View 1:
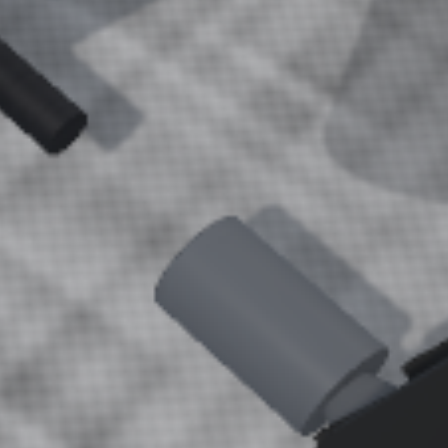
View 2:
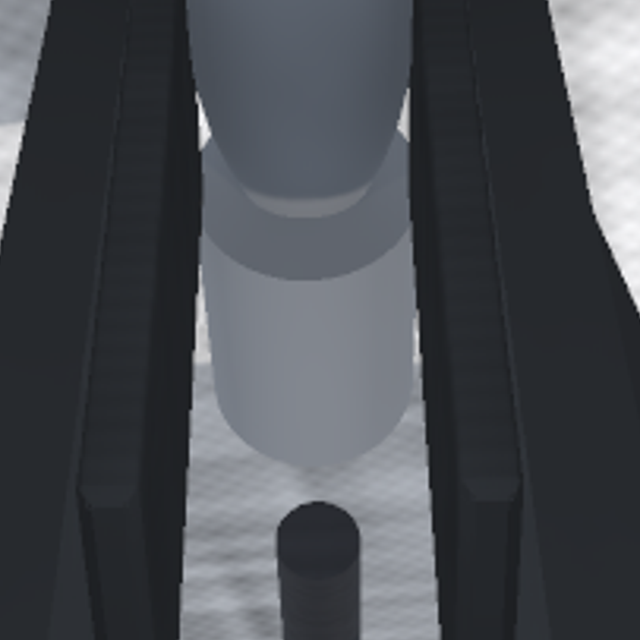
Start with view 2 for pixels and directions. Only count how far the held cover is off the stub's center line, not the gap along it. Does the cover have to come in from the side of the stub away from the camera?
Yes

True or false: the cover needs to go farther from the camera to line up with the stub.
False

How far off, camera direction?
1.5 mm too far from the camera.
